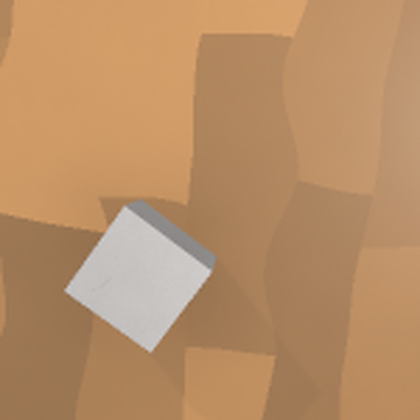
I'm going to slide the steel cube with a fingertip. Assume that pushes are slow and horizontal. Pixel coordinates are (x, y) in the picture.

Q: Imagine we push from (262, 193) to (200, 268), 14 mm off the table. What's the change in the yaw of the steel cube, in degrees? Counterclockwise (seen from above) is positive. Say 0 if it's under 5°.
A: -19
